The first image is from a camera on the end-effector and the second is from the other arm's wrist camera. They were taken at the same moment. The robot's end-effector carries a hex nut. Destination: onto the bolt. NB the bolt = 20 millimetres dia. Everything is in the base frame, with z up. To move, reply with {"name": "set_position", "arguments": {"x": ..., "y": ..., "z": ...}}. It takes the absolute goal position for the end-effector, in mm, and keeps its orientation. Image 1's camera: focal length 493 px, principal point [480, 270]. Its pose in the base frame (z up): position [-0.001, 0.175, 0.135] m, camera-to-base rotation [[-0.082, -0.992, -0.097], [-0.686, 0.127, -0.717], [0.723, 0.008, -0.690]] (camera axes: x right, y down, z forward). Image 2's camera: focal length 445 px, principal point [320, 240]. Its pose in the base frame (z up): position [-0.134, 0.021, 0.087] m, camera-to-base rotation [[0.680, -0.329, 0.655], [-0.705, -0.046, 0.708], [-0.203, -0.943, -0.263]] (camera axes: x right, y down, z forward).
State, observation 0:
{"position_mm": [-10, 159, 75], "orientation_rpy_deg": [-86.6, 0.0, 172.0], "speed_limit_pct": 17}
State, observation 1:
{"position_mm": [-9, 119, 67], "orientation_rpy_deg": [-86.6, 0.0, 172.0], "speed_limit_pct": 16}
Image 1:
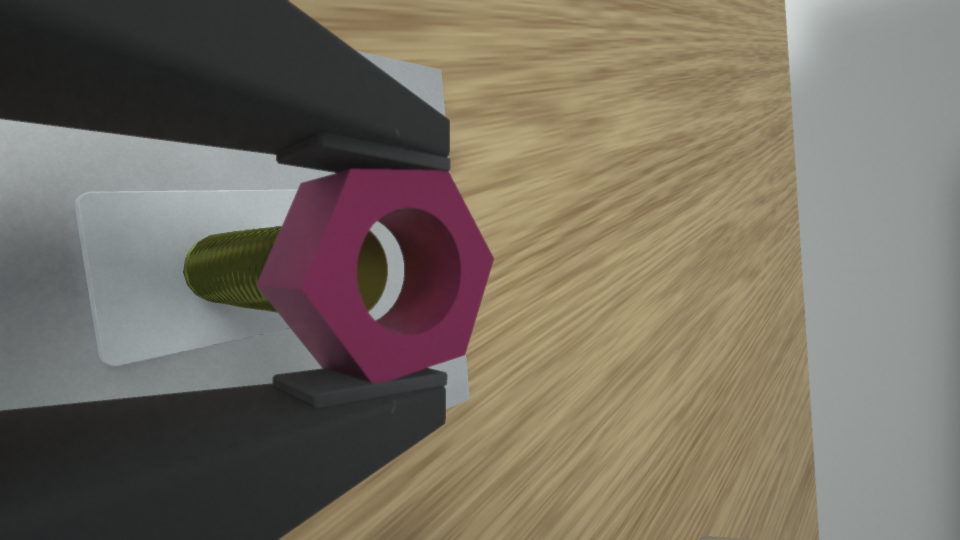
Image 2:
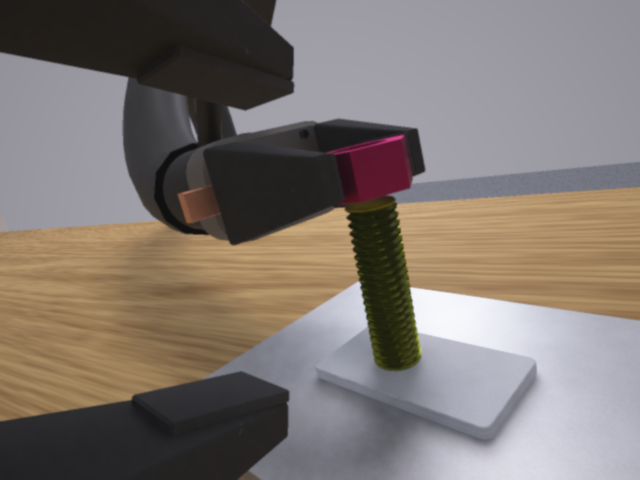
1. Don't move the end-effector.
{"name": "set_position", "arguments": {"x": -9, "y": 119, "z": 67}}
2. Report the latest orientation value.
[-86.6, 0.0, 172.0]
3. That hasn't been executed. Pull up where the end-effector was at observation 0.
[-10, 159, 75]
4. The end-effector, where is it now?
[-9, 119, 67]
